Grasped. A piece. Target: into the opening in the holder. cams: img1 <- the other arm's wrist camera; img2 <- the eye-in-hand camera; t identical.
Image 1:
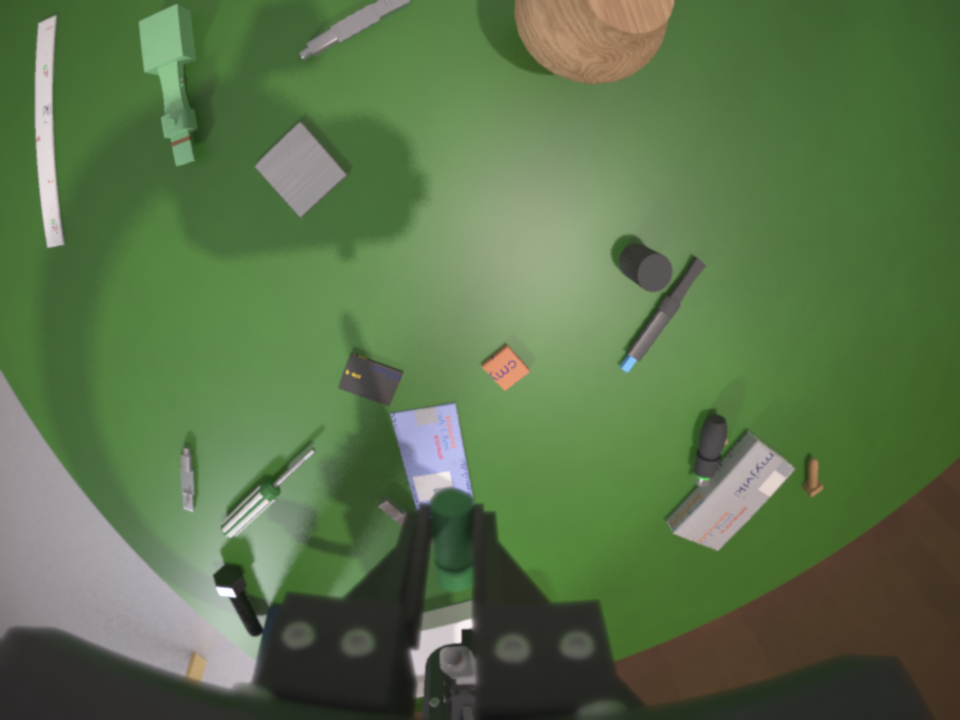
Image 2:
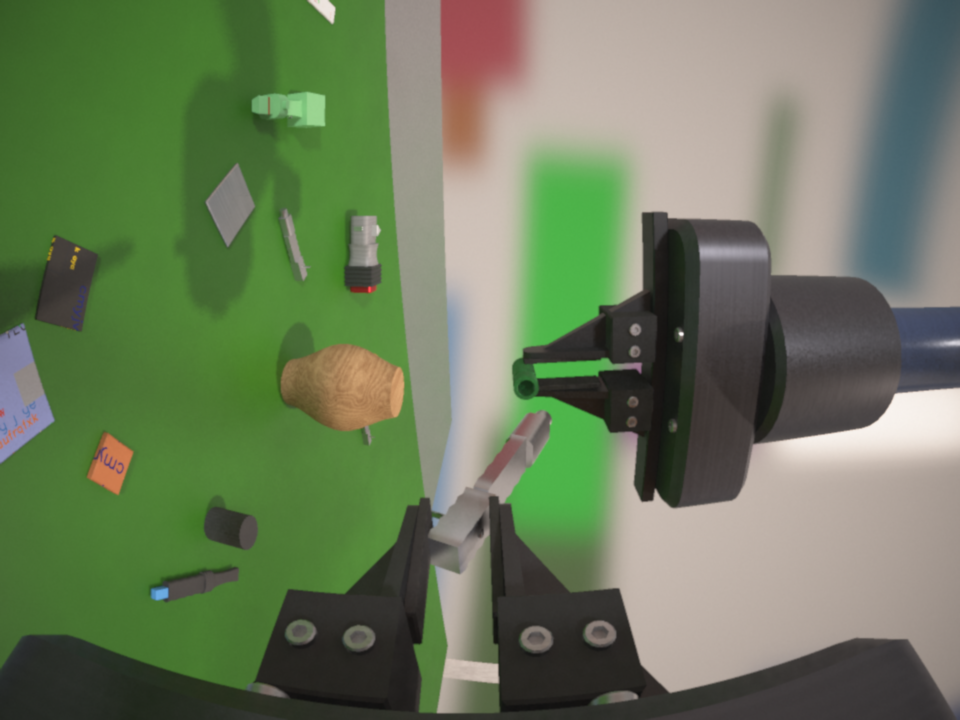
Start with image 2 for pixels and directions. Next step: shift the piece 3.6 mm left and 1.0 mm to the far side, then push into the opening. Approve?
Not yet. Tilt the piece's rear end 24° right, pivoting on its leading end. Then make that move, and guide it straight in.
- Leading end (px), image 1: [452, 656]
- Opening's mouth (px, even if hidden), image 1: [455, 577]
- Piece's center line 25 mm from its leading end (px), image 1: [462, 667]
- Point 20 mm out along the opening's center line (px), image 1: [457, 627]
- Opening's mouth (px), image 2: [526, 388]
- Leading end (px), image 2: [543, 418]
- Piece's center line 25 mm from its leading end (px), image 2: [510, 465]
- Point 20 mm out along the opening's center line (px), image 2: [529, 410]
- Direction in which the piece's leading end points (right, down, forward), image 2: [0.43, -0.35, 0.83]
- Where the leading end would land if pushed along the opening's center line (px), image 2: [535, 383]
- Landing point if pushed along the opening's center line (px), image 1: [447, 588]
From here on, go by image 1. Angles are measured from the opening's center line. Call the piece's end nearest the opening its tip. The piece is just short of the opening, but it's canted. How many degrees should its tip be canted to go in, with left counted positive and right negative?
-6°
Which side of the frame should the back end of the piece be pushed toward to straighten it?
Left
